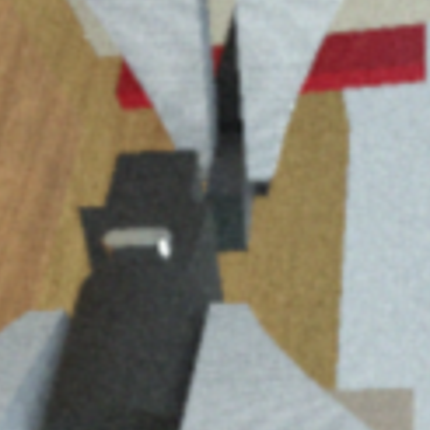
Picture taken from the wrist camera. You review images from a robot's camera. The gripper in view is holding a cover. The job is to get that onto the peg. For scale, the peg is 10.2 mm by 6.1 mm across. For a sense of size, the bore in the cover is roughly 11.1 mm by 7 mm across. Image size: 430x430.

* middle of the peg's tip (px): (226,223)
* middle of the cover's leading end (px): (165,198)
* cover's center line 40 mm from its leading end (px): (138,369)
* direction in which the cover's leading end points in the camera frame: [-0.08, -0.67, 0.74]
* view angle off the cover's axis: 29 degrees
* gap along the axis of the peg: 3.3 mm
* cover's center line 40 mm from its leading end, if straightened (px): (118,345)
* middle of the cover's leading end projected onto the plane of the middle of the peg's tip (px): (168,189)

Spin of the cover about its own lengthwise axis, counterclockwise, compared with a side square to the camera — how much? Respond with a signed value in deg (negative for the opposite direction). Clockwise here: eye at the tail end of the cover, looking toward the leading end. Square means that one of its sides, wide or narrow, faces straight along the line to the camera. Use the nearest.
17

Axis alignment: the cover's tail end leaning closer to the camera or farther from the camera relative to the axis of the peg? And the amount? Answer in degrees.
farther, 4 degrees

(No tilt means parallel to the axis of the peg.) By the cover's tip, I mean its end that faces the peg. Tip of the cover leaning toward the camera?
Yes

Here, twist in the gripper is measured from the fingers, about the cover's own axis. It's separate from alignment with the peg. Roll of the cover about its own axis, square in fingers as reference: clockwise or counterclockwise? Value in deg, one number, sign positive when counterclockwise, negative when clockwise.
0

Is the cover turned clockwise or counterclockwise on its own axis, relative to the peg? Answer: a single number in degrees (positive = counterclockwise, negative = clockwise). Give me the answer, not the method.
0

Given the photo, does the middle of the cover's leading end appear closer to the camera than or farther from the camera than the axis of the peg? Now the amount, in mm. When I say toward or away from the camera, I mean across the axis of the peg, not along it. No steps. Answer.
closer, 3.0 mm

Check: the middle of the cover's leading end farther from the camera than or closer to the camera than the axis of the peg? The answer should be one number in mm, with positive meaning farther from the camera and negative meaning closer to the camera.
-3.0

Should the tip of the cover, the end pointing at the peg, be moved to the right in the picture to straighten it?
Yes

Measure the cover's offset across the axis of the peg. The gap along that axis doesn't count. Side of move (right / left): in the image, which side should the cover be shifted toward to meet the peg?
Right
